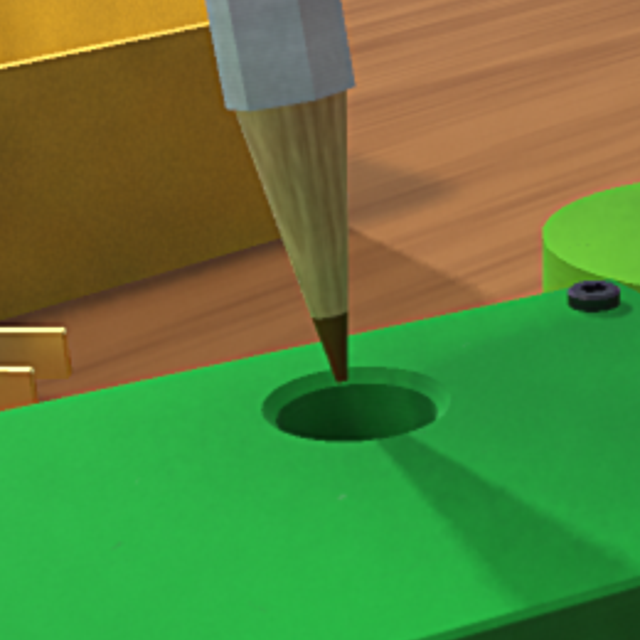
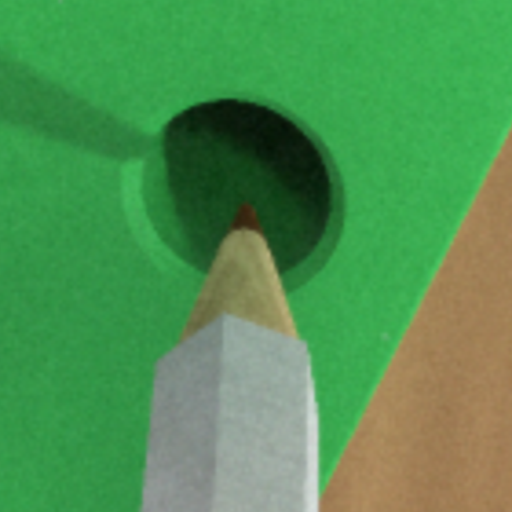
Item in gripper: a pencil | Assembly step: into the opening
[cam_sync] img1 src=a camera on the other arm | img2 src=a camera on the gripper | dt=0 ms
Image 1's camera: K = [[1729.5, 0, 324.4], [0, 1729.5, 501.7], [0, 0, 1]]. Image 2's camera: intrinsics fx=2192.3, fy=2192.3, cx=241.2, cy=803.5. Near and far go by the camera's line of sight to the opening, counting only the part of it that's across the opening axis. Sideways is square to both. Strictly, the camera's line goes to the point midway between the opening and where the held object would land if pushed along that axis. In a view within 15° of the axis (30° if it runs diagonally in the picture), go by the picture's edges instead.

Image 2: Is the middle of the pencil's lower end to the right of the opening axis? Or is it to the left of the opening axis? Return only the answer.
Right
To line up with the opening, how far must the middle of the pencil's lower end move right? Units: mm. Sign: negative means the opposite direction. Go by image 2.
-1
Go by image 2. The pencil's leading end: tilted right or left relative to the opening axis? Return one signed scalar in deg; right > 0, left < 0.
-8.7
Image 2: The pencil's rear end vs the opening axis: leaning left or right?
Right
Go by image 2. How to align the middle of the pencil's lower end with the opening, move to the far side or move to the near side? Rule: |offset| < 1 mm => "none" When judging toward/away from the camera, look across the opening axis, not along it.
none
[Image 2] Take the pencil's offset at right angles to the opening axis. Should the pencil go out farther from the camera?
Yes
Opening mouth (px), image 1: [356, 402]
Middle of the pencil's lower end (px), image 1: [342, 380]
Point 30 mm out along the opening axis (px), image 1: [333, 41]
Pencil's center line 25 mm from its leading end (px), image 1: [287, 81]
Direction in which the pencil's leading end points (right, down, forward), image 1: [0.18, 0.93, 0.33]
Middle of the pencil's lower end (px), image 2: [246, 210]
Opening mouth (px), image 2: [232, 200]
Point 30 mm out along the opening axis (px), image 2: [139, 425]
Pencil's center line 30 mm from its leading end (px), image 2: [235, 445]
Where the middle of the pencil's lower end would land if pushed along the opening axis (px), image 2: [250, 198]
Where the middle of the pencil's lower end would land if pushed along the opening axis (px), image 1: [343, 399]
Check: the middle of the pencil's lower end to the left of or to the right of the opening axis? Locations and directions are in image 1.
Left
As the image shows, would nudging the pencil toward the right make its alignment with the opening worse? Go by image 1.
No
